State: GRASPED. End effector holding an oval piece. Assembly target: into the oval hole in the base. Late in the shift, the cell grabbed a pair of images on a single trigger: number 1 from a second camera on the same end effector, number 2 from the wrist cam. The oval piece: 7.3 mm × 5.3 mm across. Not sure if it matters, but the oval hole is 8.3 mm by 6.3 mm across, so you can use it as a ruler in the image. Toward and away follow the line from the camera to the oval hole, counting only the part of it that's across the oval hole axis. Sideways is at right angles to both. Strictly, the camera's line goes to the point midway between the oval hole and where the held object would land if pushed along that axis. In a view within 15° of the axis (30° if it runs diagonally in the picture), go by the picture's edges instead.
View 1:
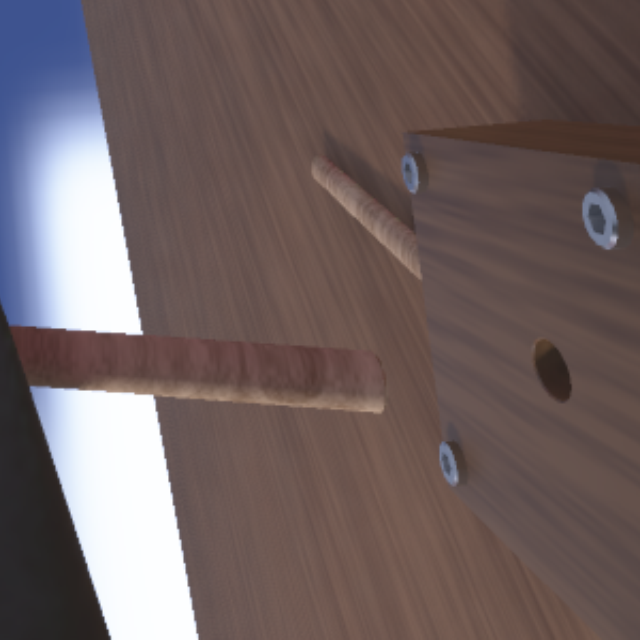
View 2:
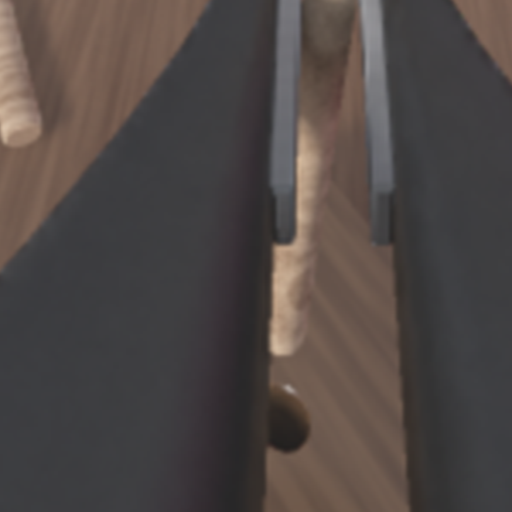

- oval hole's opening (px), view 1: (550, 369)
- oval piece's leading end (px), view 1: (379, 381)
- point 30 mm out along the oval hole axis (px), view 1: (278, 388)
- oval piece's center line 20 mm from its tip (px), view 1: (198, 368)
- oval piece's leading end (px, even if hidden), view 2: (282, 327)
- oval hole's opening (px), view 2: (281, 417)
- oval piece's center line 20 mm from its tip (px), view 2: (300, 200)
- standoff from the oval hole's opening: 19 mm
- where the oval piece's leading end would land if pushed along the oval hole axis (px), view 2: (287, 422)
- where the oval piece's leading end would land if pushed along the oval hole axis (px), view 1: (554, 369)

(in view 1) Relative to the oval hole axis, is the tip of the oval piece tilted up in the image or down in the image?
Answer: down

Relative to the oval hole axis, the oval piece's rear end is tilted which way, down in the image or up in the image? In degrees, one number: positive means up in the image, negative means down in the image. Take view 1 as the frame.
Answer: 8

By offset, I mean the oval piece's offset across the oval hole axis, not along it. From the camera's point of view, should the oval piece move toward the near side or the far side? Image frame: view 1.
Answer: Toward the far side.

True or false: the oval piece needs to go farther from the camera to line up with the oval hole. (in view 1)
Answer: True

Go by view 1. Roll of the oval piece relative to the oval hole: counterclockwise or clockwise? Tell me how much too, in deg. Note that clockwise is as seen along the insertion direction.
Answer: 34° clockwise
